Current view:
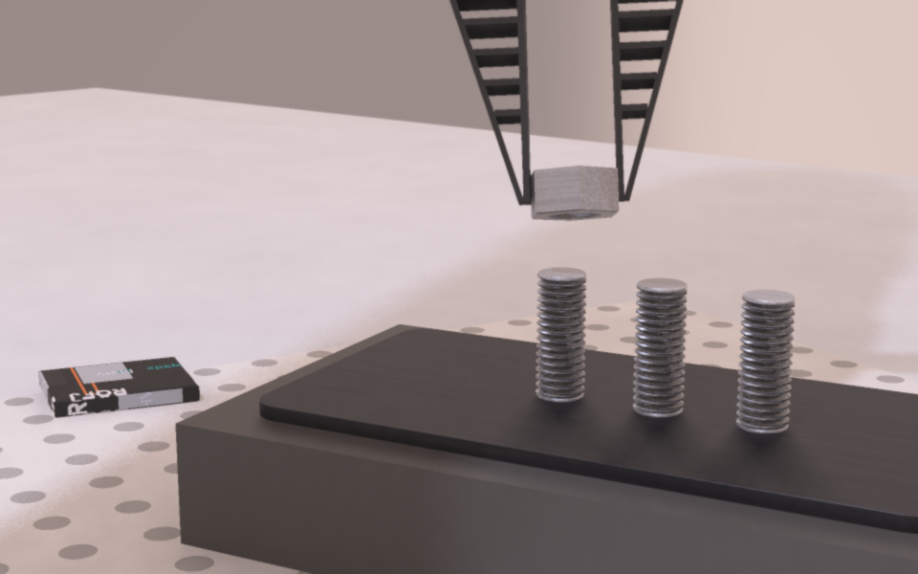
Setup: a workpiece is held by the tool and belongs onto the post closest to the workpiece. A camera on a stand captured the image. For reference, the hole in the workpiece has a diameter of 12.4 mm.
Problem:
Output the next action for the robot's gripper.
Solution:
Tilt the workpiece's top 3° right and 17° toward the camera, pivoting on its lower end. Shift the workpiece 2.7 mm left and 3.6 mm away from the camera. Then guide it straight on.
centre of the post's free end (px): [562, 272]
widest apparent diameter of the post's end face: 49 px
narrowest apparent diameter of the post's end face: 11 px
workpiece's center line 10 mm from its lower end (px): [573, 173]
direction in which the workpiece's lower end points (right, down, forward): [0.03, 1.00, -0.06]
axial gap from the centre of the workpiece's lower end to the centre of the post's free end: 14.3 mm
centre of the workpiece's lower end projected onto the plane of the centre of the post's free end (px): [573, 275]
